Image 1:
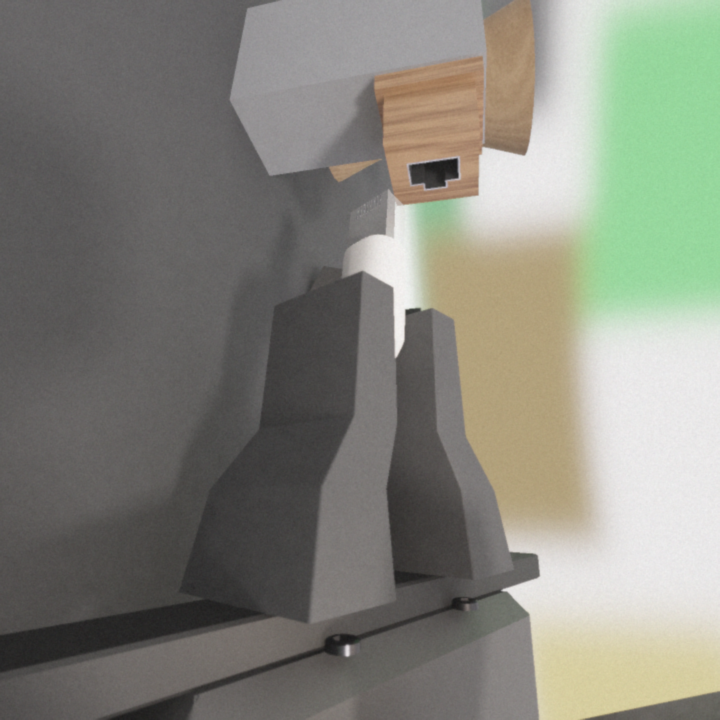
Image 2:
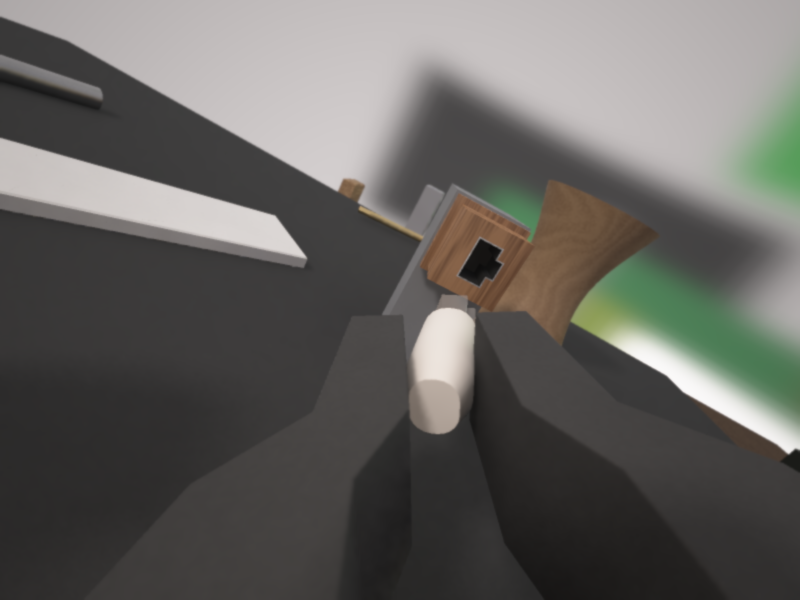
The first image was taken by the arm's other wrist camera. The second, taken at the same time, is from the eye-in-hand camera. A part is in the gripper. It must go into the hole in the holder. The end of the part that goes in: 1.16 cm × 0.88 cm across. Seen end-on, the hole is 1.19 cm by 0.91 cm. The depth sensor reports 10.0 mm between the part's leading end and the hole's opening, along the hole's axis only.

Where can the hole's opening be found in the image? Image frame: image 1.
[434, 171]
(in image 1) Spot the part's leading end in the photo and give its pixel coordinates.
[377, 209]
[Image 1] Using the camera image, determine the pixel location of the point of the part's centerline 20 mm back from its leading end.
[373, 272]
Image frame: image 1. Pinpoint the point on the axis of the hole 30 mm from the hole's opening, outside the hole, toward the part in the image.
[438, 275]
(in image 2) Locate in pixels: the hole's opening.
[479, 262]
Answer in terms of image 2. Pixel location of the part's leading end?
[454, 315]
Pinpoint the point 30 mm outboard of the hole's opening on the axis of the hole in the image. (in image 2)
[496, 299]
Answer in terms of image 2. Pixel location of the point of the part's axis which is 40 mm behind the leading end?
[436, 393]
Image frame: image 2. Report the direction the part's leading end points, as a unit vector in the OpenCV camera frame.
[0.21, -0.28, 0.94]
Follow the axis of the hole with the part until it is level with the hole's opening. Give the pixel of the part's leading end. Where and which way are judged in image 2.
[452, 302]
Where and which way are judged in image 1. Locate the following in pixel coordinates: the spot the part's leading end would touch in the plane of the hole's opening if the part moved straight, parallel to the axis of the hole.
[378, 177]
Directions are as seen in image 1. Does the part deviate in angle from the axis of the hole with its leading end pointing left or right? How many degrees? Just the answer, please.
right, 1°
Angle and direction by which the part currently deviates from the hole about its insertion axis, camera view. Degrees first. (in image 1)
28° counterclockwise
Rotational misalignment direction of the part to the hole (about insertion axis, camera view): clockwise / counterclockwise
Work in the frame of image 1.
counterclockwise
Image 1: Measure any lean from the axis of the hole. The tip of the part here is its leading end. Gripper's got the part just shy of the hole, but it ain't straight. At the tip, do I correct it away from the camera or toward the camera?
Toward
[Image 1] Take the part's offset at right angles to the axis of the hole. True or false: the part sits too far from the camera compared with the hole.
True
